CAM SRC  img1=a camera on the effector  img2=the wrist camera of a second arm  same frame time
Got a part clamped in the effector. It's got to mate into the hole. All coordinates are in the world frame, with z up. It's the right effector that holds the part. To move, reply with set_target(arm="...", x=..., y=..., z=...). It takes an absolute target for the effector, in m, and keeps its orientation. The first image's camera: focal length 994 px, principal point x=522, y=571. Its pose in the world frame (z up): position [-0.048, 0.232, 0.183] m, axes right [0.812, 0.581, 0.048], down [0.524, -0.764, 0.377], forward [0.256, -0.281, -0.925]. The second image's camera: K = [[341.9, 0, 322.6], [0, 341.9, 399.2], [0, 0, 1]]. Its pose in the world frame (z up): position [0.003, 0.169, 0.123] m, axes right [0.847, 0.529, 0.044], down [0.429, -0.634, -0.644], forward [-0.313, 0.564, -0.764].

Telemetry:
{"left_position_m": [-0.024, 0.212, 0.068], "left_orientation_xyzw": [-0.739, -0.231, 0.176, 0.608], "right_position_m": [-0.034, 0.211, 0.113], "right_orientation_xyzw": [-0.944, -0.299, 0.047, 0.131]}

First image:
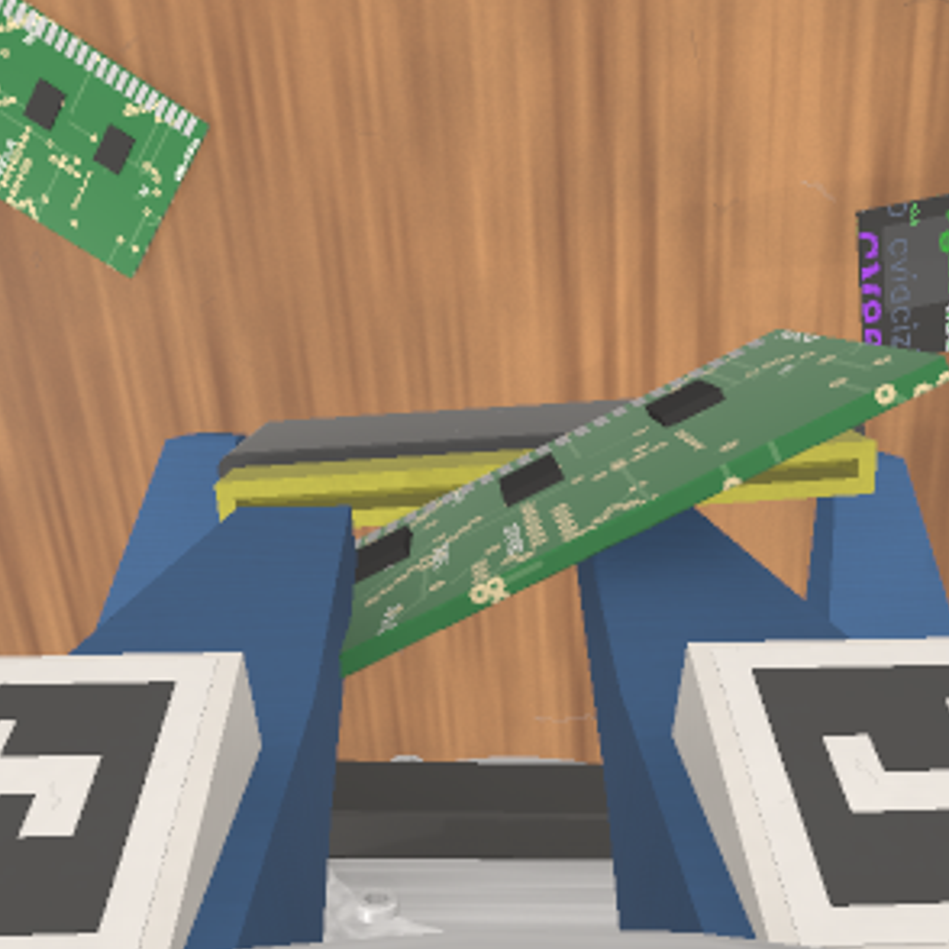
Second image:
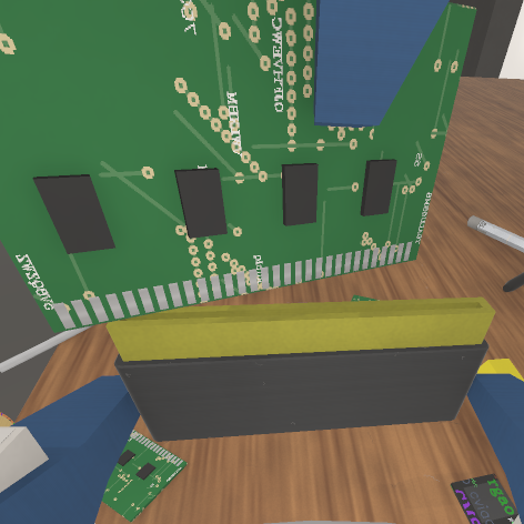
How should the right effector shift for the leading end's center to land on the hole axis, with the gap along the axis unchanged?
set_target(arm="right", x=-0.028, y=0.214, z=0.113)
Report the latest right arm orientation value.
[-0.944, -0.299, 0.047, 0.131]
